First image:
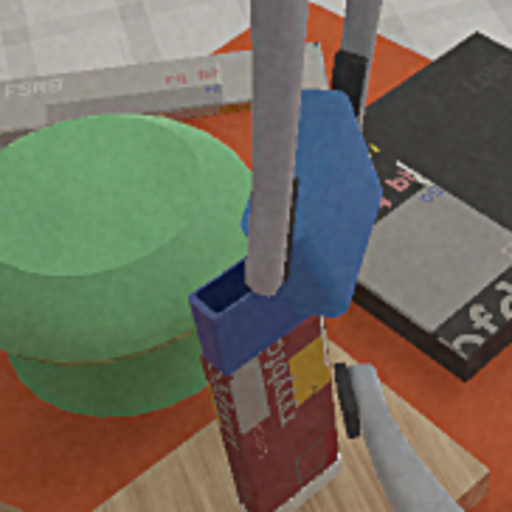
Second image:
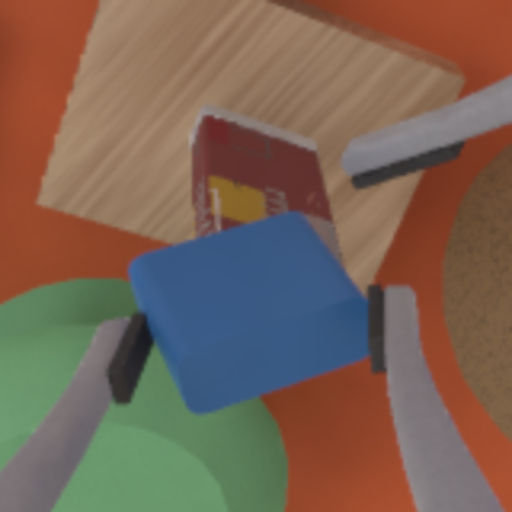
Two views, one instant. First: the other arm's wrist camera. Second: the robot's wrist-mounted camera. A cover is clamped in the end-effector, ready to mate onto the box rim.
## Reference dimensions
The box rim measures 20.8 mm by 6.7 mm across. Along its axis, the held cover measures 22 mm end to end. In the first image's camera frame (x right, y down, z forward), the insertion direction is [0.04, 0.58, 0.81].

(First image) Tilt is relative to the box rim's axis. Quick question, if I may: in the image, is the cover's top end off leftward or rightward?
It is off 12° leftward.
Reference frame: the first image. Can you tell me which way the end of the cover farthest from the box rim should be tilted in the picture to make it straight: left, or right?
Right
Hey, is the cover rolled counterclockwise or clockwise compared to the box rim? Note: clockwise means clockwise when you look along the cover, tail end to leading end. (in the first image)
counterclockwise
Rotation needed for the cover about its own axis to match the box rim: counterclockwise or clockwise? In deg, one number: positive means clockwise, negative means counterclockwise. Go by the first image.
29
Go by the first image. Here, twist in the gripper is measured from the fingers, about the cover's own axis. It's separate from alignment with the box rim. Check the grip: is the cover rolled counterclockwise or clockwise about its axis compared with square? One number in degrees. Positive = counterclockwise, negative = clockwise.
-2
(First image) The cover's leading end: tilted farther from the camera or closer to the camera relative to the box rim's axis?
farther
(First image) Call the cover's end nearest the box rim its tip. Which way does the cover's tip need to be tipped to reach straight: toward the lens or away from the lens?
Toward the lens, by 11°.
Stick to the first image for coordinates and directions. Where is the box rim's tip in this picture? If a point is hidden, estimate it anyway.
(251,272)
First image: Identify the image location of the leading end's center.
(336,247)
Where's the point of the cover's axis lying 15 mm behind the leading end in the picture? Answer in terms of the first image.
(309,191)
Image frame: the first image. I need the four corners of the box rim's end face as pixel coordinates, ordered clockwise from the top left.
(185,297), (288,227), (316,248), (212,321)
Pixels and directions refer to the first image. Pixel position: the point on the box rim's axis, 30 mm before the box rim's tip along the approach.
(222,114)
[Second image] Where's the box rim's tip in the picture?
(277,320)
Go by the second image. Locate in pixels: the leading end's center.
(223,261)
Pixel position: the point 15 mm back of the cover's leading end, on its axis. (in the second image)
(261,324)
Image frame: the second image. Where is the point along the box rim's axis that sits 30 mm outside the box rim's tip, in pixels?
(294,449)
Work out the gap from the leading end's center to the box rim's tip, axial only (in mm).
3.5
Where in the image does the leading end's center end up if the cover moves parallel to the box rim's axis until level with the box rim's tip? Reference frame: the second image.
(222,249)
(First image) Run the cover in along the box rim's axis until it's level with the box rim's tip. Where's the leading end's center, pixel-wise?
(337,263)
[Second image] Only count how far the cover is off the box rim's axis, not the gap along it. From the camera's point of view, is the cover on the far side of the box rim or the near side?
The near side
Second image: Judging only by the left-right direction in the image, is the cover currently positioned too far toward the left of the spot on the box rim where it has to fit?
Yes
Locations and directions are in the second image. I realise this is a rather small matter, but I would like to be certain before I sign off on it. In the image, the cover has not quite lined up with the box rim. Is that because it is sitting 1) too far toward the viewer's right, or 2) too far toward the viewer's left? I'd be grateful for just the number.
2
